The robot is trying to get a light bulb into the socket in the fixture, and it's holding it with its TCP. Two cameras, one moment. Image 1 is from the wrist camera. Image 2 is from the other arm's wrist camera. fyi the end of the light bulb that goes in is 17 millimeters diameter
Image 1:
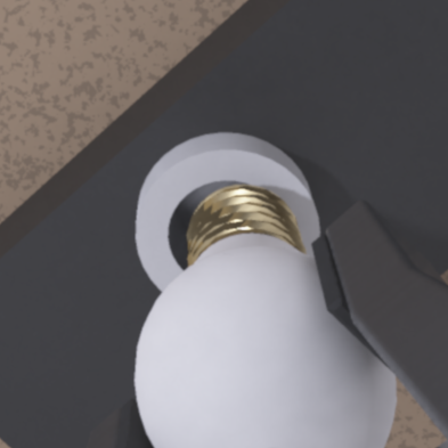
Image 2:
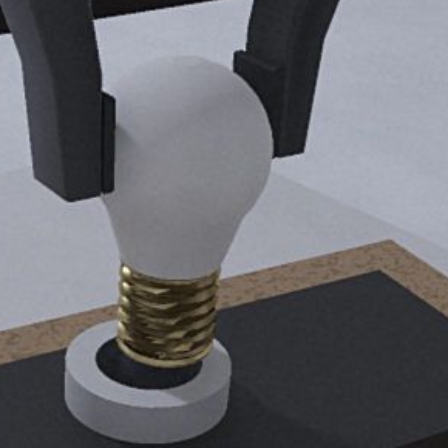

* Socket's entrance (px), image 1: (227, 235)
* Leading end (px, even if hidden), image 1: (242, 233)
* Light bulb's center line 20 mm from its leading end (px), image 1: (252, 303)
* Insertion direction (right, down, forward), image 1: [0.06, -0.26, 0.96]
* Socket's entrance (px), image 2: (148, 360)
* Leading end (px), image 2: (164, 342)
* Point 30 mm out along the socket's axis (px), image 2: (160, 200)
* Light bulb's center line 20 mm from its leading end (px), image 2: (172, 238)
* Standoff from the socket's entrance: 2.8 mm
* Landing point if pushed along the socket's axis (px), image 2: (163, 356)
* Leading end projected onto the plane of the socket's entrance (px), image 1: (241, 224)

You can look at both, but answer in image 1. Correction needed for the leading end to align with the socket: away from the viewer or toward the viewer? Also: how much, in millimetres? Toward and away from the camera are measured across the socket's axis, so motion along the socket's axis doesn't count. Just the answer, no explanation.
1.5 mm away

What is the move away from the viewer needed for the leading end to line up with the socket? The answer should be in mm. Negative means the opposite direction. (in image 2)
-1.4

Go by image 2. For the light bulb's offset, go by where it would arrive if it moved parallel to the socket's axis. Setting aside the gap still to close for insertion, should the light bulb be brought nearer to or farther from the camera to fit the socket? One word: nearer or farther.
nearer
